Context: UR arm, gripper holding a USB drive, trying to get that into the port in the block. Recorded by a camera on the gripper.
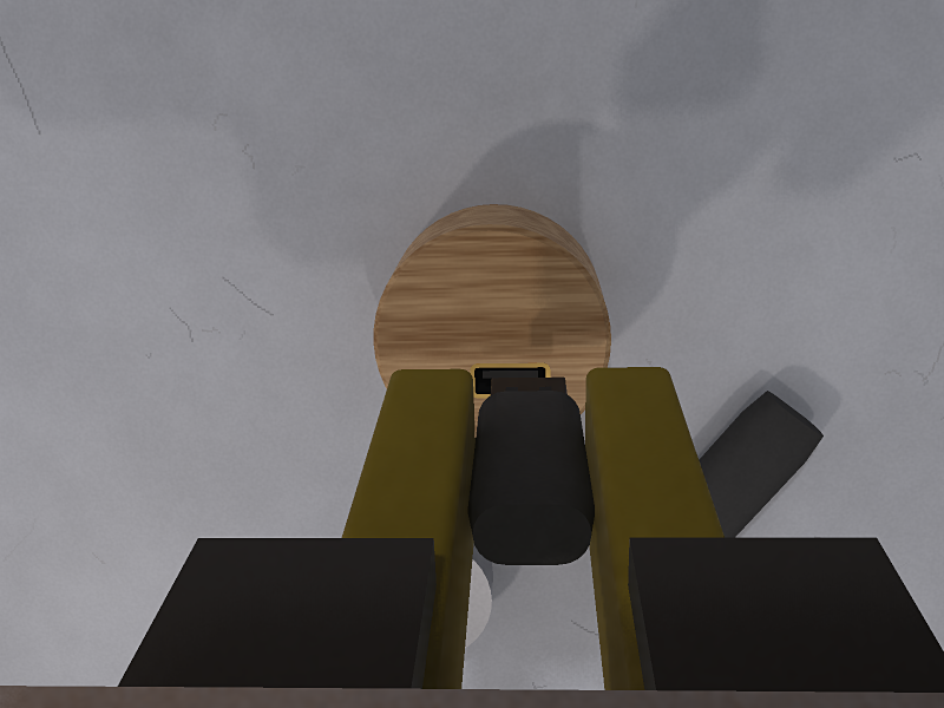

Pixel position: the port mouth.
(510, 380)
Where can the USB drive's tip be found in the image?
(528, 390)
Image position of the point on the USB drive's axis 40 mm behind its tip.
(531, 499)
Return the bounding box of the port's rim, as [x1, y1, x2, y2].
[474, 367, 545, 394]
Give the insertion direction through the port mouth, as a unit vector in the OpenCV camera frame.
[0.05, -0.30, 0.95]
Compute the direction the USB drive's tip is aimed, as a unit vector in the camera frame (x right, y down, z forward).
[0.04, -0.30, 0.95]
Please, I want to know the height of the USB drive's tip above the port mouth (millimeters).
10 mm
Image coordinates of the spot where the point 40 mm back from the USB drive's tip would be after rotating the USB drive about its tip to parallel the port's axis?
(529, 498)
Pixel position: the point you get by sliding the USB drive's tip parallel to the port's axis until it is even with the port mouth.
(528, 371)
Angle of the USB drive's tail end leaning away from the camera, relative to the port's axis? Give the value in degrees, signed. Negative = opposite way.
0
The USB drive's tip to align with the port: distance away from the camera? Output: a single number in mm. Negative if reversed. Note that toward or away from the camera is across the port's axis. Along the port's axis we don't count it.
2
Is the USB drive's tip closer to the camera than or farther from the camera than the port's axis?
Closer
